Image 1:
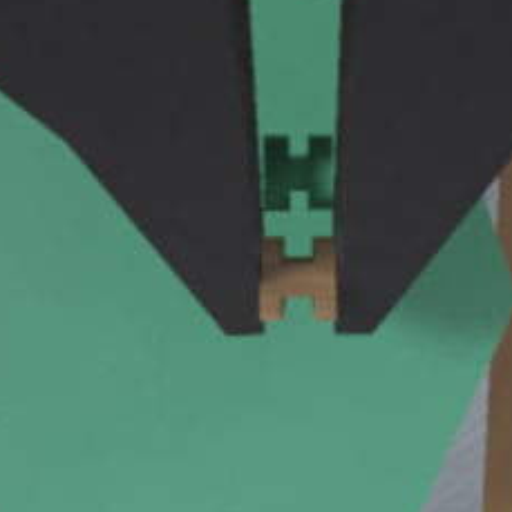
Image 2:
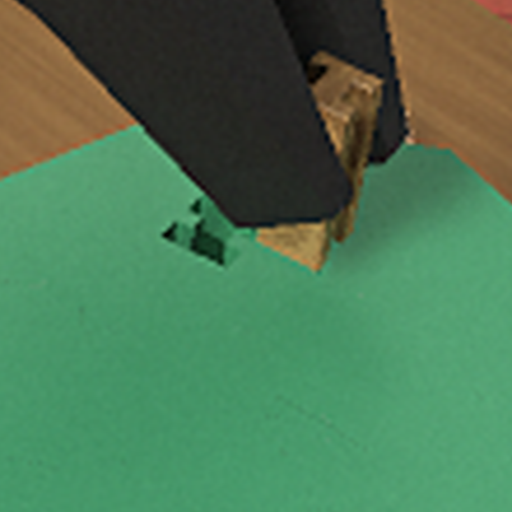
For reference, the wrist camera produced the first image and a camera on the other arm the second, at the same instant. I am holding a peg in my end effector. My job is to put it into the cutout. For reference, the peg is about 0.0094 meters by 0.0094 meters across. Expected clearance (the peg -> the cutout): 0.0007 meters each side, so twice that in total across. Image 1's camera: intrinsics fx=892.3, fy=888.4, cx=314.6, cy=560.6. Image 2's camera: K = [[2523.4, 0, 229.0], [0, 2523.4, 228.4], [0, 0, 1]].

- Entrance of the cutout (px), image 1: (298, 173)
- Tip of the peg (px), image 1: (298, 269)
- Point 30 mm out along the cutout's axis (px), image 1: (298, 146)
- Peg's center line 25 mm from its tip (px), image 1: (298, 279)
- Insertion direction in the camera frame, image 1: [-0.02, -0.31, 0.95]
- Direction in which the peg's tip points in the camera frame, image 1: [-0.02, -0.35, 0.93]
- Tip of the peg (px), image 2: (304, 238)
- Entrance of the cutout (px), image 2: (214, 230)
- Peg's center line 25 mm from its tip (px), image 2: (330, 98)
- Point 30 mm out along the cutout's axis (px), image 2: (229, 60)
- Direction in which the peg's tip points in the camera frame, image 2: [-0.11, 0.71, 0.69]
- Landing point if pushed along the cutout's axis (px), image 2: (300, 272)
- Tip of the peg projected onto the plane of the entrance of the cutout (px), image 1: (298, 269)

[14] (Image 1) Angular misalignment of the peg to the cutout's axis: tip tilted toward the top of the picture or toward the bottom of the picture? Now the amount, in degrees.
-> Up, 3 degrees

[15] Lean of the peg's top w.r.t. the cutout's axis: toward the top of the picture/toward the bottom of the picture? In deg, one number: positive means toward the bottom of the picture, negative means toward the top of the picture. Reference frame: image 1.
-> 3

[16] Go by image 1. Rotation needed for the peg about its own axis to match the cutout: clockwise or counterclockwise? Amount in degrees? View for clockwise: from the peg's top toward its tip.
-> 0 degrees

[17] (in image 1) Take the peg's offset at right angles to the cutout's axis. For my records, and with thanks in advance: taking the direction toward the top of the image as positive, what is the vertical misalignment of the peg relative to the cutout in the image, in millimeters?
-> -14.0 mm
